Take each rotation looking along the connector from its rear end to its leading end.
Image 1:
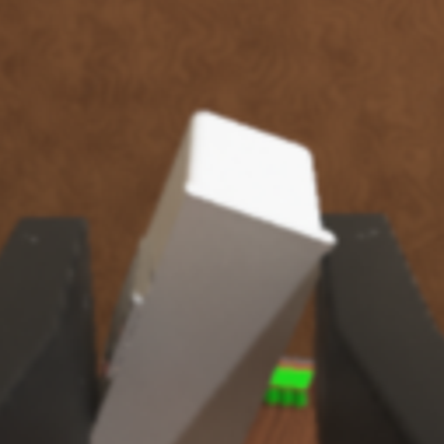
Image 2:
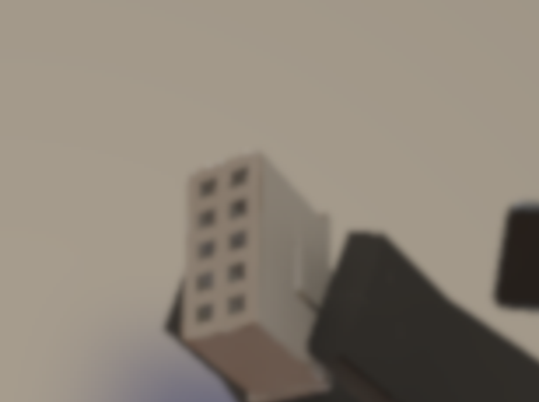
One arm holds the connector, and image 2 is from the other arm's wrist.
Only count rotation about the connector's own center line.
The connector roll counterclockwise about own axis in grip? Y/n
no
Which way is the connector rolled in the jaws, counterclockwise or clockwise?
clockwise
